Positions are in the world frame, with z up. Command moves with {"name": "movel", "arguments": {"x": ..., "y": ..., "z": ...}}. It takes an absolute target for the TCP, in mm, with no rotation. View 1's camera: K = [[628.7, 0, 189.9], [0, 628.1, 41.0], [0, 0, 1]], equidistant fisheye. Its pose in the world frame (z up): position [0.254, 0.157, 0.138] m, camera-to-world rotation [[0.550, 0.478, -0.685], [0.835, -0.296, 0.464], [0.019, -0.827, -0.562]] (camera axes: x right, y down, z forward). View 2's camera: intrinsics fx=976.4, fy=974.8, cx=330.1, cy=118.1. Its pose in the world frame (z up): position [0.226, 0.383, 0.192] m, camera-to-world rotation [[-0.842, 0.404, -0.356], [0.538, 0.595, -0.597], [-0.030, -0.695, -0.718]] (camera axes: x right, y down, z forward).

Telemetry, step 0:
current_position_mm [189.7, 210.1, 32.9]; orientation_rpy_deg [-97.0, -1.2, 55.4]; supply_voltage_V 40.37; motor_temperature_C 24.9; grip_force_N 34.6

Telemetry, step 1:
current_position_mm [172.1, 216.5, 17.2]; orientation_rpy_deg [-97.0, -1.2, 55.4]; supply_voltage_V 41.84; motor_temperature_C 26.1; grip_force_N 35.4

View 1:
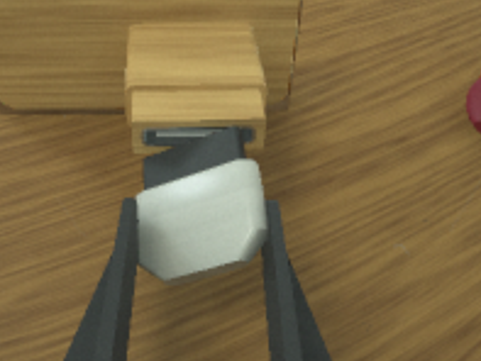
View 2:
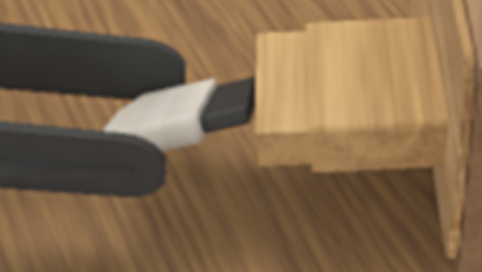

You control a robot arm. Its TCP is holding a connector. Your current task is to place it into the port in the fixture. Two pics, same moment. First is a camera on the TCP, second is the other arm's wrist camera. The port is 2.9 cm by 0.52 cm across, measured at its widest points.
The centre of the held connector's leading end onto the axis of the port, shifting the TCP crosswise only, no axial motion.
{"name": "movel", "arguments": {"x": 173.1, "y": 218.3, "z": 19.4}}
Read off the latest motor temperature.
26.1 C
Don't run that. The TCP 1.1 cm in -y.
{"name": "movel", "arguments": {"x": 172.1, "y": 205.5, "z": 17.2}}
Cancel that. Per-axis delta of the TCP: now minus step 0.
[-17.6, 6.4, -15.7]
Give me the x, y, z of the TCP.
[172.1, 216.5, 17.2]
